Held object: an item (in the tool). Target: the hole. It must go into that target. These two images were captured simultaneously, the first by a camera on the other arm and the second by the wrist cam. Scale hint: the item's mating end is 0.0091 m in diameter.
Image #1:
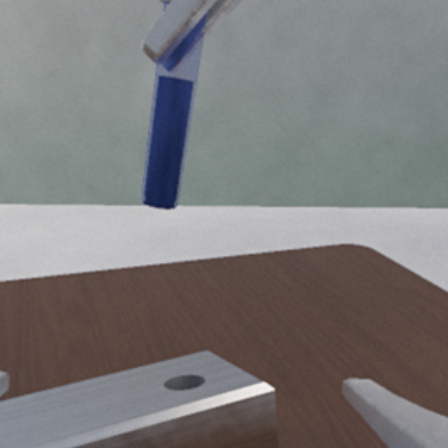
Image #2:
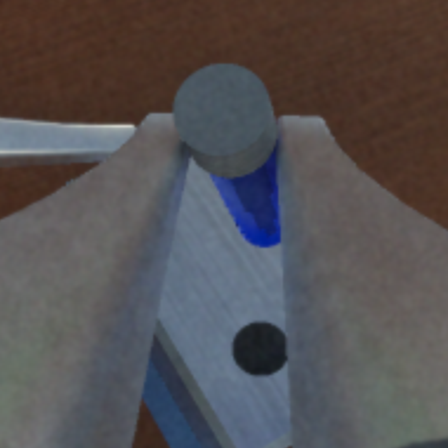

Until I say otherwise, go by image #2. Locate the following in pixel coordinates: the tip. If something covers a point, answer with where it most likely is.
(266, 219)
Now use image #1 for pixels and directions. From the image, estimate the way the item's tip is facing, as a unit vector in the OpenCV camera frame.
[-0.16, 0.88, 0.45]
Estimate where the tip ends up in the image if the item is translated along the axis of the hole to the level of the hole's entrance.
(181, 382)
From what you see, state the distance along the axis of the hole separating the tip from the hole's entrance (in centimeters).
4.54 cm
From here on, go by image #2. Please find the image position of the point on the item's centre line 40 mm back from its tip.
(232, 136)
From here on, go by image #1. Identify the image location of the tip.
(159, 204)
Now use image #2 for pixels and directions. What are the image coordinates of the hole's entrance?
(260, 348)
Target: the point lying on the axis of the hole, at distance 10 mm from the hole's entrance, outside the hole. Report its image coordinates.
(261, 325)
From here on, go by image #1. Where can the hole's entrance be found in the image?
(184, 382)
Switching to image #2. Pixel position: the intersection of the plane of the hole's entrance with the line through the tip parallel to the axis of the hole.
(260, 344)
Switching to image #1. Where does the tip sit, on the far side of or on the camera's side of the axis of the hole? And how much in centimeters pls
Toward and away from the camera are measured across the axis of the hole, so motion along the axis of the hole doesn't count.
Far side, 0.01 cm
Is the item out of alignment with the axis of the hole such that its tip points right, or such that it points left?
Left
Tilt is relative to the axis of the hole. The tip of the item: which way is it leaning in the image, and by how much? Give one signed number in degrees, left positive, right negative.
14.7°
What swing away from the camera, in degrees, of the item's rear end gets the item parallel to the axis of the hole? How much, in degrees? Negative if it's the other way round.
10.4
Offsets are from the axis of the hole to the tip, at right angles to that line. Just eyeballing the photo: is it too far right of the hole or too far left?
It's too far left.
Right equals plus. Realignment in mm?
0.9 mm
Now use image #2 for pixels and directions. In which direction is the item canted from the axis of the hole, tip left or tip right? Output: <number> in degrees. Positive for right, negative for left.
6.4
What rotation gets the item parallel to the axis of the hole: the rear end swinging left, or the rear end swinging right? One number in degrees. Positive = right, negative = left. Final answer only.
6.4
